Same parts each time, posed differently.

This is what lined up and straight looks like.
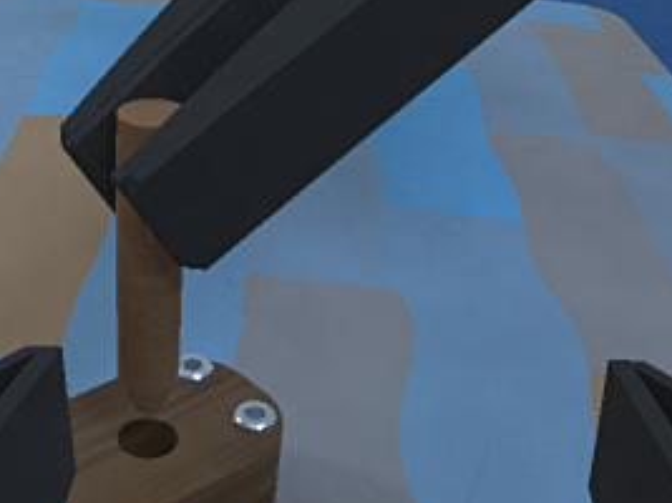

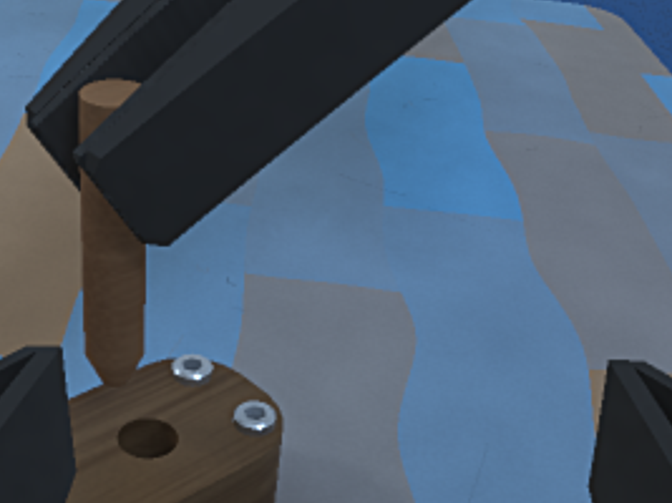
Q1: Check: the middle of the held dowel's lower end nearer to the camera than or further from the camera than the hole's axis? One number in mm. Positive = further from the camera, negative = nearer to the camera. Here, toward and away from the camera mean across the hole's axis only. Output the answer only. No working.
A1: 4.2

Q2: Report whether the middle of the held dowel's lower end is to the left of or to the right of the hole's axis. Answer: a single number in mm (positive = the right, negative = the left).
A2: -4.1
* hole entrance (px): (147, 438)
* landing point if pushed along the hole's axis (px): (115, 417)

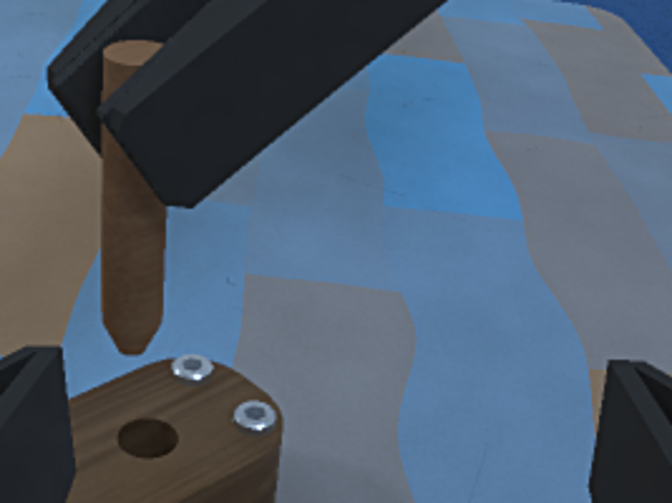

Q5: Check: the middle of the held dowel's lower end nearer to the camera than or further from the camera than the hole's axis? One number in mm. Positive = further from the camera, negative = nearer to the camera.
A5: 4.7

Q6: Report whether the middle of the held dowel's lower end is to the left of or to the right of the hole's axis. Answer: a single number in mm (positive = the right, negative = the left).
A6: -2.0
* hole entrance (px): (147, 438)
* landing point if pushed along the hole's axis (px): (132, 414)

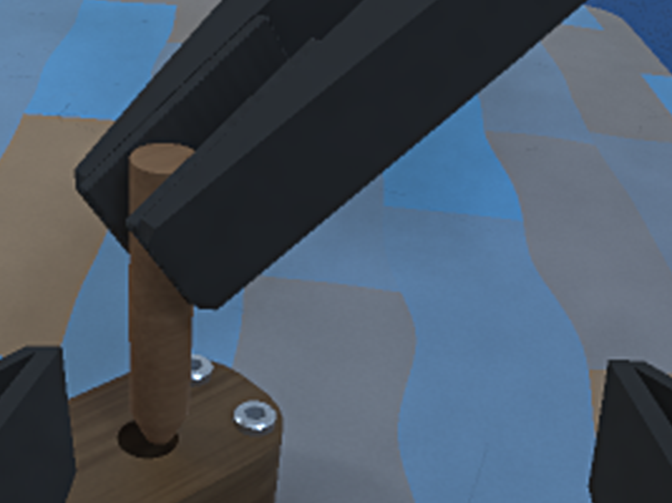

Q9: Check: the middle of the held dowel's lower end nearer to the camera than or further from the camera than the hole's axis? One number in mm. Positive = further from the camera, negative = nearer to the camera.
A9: 0.4

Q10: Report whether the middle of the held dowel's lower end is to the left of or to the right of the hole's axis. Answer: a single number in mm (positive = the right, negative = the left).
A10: 1.5
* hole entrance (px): (147, 438)
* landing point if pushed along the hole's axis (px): (159, 435)

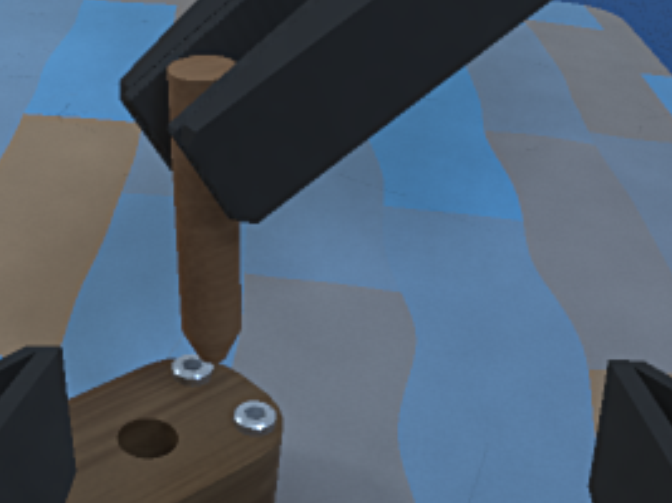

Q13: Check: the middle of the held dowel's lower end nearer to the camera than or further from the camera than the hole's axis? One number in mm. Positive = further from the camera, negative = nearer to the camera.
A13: 6.1

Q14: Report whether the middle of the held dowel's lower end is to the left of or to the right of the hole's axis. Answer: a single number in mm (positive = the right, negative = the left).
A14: 8.0
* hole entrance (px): (147, 438)
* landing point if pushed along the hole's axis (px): (209, 409)

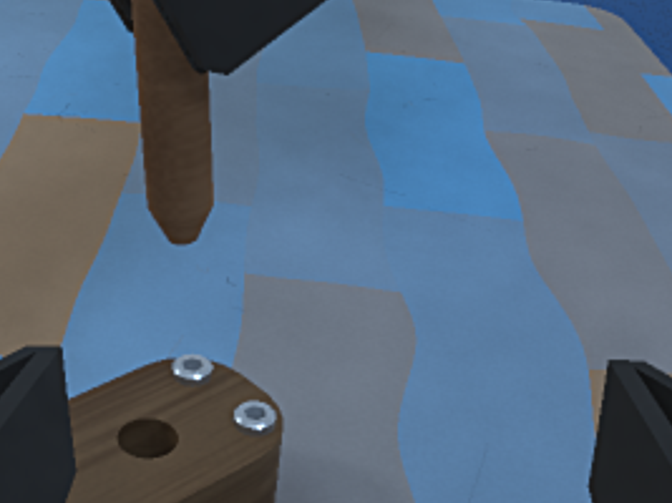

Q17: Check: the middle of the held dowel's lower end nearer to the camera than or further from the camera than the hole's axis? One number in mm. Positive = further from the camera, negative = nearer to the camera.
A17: 3.0

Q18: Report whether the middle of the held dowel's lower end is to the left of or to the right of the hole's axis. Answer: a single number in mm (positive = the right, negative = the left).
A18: 3.7
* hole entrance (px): (147, 438)
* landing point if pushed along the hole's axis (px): (176, 423)

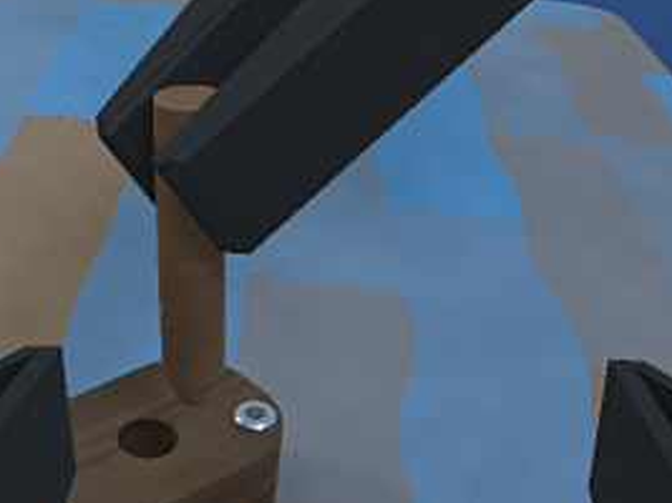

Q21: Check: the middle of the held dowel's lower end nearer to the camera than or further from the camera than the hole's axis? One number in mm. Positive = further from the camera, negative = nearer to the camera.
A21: -0.8

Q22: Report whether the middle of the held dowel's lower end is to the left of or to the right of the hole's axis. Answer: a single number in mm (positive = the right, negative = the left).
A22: 5.7
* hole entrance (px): (147, 438)
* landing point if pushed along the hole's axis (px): (192, 443)

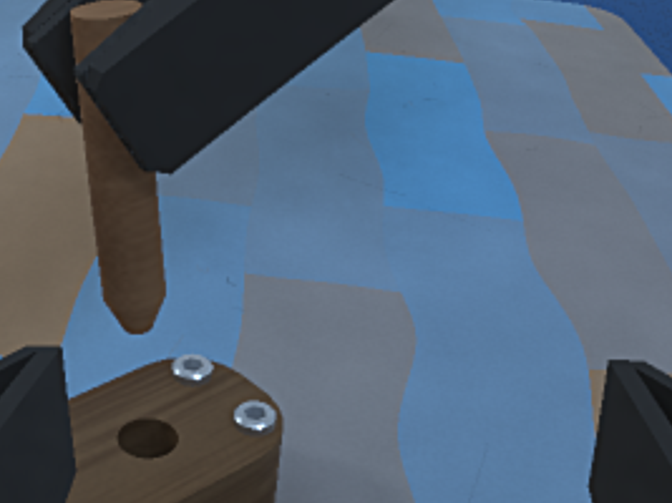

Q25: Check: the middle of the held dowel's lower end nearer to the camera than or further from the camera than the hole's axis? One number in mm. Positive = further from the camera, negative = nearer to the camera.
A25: 1.9

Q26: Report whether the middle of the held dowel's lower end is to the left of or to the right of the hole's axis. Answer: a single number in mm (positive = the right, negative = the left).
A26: -1.2
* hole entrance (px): (147, 438)
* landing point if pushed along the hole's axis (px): (138, 428)
